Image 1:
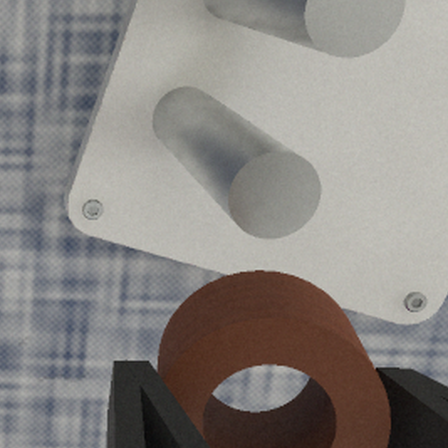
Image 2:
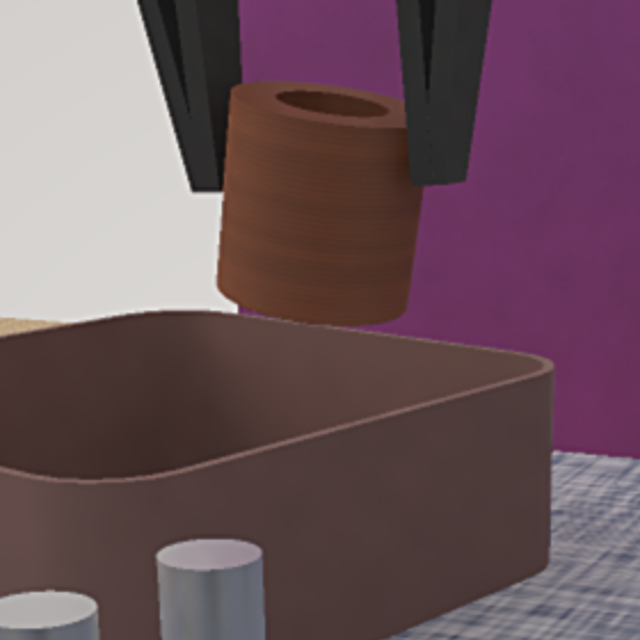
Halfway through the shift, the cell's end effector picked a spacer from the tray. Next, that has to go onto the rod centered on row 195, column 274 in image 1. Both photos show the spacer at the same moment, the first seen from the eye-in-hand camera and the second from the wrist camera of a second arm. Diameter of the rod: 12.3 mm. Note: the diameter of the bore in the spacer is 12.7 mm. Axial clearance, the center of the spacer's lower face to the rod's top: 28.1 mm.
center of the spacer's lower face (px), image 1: (255, 361)
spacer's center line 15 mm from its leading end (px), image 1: (263, 403)
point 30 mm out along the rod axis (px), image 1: (342, 254)
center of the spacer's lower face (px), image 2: (312, 296)
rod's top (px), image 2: (209, 554)
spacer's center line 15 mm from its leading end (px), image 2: (326, 165)
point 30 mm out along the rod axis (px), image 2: (196, 293)
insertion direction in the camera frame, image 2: [0.00, 0.93, 0.37]
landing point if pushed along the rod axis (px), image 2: (318, 529)
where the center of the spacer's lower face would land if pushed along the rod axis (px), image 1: (208, 290)
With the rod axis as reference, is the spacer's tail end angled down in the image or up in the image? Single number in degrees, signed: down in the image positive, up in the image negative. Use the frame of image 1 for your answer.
-3
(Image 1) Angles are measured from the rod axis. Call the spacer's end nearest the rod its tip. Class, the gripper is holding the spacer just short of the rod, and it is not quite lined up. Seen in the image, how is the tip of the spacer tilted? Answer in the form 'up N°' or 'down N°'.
down 3°
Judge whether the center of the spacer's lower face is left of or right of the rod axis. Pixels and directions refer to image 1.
left
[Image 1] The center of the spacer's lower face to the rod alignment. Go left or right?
right
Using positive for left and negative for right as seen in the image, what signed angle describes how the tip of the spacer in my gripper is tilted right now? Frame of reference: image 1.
-10°
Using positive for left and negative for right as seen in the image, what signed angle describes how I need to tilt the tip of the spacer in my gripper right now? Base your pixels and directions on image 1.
10°
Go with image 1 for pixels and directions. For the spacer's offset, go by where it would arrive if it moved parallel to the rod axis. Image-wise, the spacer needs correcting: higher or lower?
Higher
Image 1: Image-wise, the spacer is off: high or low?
Low
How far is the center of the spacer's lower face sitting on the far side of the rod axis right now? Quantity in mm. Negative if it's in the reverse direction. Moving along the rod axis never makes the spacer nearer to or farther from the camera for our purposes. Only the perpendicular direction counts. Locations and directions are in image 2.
+9
